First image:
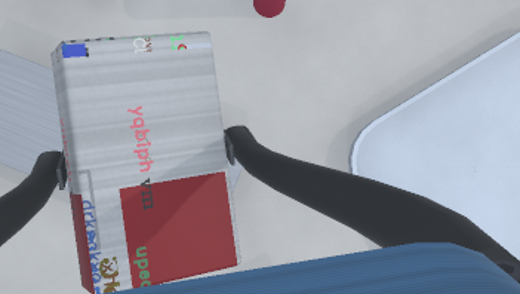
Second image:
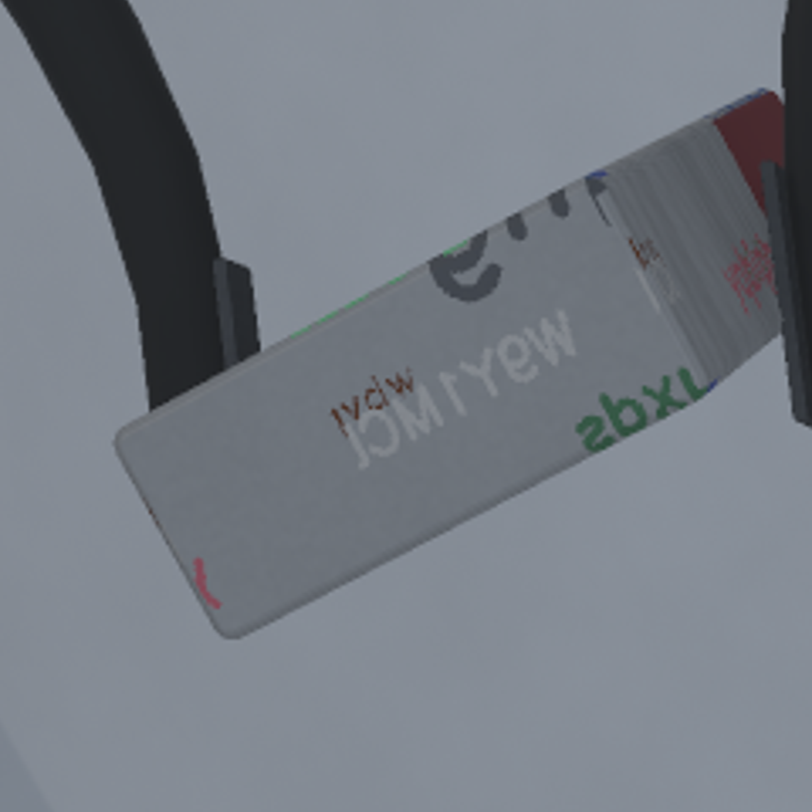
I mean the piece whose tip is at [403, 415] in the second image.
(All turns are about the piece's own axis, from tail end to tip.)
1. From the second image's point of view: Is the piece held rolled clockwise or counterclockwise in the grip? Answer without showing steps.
Counterclockwise
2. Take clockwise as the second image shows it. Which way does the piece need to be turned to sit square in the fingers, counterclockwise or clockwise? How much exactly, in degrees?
Clockwise, 17.5°
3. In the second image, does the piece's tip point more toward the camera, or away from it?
Toward
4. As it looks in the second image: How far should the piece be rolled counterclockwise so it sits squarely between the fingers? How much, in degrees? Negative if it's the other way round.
-17.5
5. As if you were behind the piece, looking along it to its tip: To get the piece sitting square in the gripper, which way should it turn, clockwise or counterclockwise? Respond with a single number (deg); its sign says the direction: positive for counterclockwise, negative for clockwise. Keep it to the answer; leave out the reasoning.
17.5
